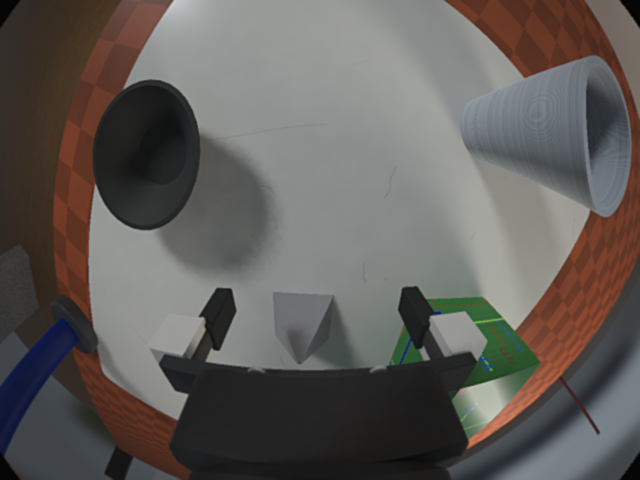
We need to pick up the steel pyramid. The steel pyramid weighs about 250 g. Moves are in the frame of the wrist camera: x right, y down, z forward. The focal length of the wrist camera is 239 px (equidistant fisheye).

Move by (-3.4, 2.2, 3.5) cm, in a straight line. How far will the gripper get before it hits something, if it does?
All the way

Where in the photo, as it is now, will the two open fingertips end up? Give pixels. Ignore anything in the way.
(208, 315) and (328, 320)

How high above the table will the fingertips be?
2.7 cm

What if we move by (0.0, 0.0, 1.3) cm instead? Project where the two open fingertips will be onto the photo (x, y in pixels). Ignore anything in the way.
(243, 294) and (391, 293)

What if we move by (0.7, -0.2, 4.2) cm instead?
(266, 281) and (388, 280)

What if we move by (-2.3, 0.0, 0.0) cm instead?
(195, 297) and (354, 300)

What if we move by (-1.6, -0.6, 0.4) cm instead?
(208, 285) and (366, 287)

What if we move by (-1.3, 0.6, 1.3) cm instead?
(222, 303) and (368, 304)
